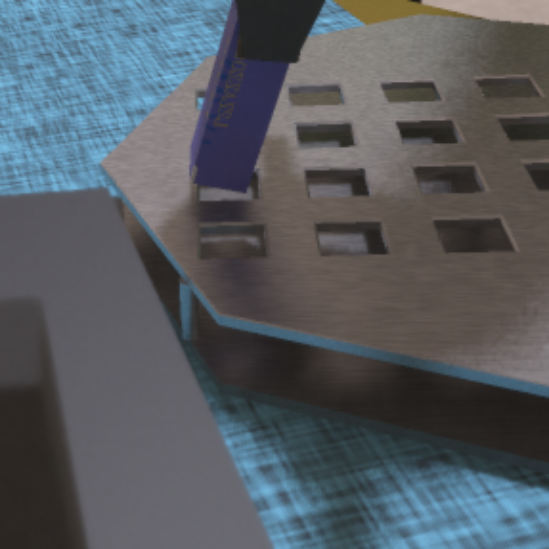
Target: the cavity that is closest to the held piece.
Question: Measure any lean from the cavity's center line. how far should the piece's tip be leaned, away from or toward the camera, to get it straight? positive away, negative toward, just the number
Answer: -11.1°

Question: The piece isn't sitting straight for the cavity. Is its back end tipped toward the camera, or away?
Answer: Toward

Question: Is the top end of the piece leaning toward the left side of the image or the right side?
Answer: Right side

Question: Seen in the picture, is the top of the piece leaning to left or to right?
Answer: right

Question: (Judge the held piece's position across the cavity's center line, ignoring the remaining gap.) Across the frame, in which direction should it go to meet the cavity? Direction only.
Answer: right

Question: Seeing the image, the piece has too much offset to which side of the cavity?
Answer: The left
